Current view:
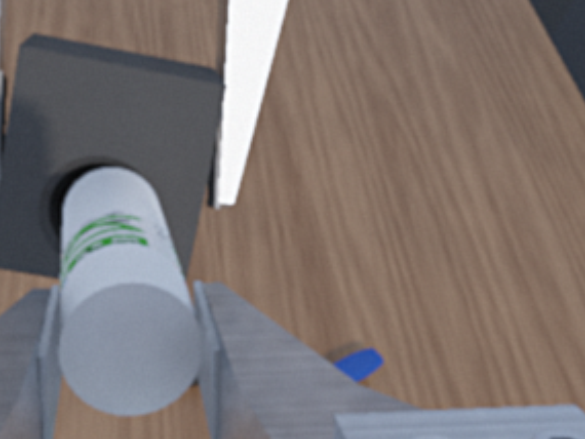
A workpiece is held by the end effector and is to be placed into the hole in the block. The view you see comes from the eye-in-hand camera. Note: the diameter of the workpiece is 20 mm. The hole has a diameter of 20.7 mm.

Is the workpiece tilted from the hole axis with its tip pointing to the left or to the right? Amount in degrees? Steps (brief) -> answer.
Tip at (111, 213)
50 mm back along its center line: (123, 298)
If it were straight, that would be at (108, 296)
The difference has a component of 14.9 px to the right
At about 6.29 px/mm, that's 14.9 / 6.29 = 2.4 mm
Its tail end leans asin(2.4 / 50) = 3° that way, so its tip points to the left
=> 3° left
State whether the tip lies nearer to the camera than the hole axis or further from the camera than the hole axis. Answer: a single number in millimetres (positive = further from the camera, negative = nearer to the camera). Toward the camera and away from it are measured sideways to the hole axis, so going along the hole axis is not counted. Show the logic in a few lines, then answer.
Tip at (111, 213), hole at (96, 212)
Gap along the axis ≈ 0.6 mm
Pushed straight in, it lands at (111, 212)
Its miss has a component of 1.2 px nearer to the camera
Scale that way ≈ 4.56 px/mm
Offset = 1.2 / 4.56 = 0.3 mm
=> -0.3
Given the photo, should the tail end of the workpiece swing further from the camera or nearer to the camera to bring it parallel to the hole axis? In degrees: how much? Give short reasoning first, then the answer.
If it were straight, the workpiece would be seen about 15° from end-on
It's seen about 16° from end-on
Its tail end leans 16 - 15 = 1° further from the camera, so its tip points nearer to the camera
=> 1° nearer
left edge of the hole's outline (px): (47, 209)
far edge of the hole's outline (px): (94, 259)
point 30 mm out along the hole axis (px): (93, 256)
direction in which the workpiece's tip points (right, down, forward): [-0.09, -0.28, 0.96]
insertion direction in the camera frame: [-0.05, -0.27, 0.96]
